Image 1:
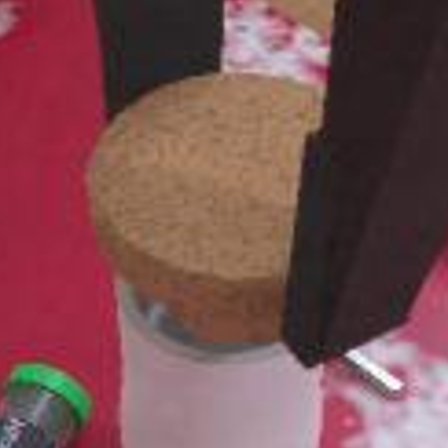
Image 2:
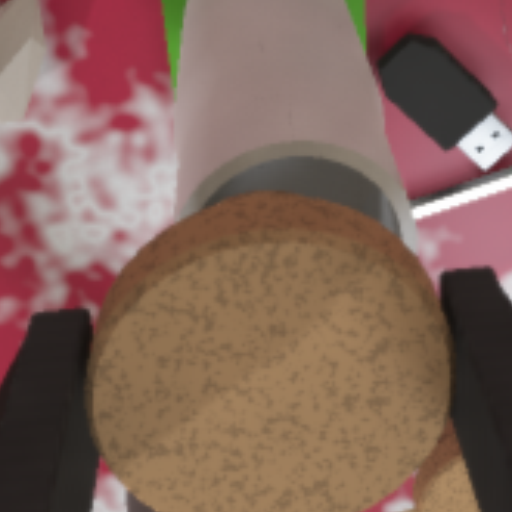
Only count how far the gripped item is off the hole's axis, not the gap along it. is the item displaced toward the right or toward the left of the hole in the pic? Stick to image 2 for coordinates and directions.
toward the left

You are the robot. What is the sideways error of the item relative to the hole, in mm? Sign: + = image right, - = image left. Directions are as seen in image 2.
-4.5 mm
